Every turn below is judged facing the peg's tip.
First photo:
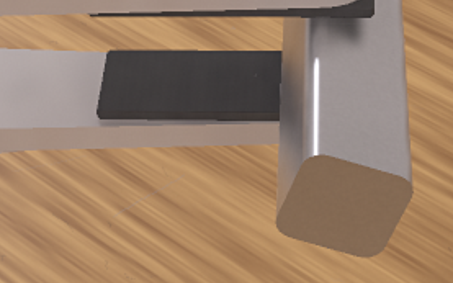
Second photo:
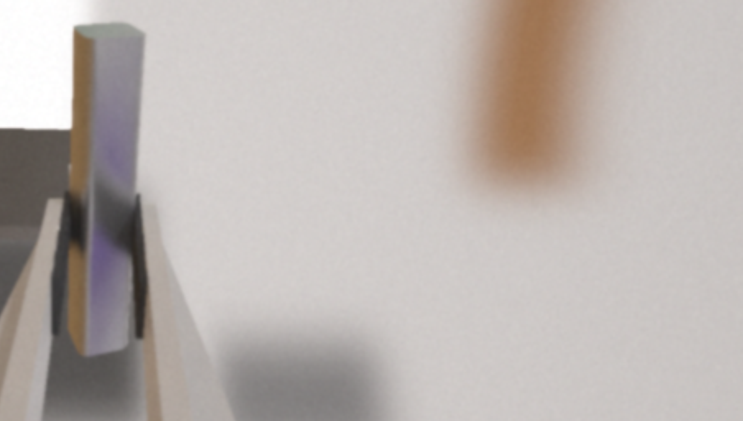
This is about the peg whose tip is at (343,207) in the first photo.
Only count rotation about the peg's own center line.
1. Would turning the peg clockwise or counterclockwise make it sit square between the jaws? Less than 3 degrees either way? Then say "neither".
counterclockwise
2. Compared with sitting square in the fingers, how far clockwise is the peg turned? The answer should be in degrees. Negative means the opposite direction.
20
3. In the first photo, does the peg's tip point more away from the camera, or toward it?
toward
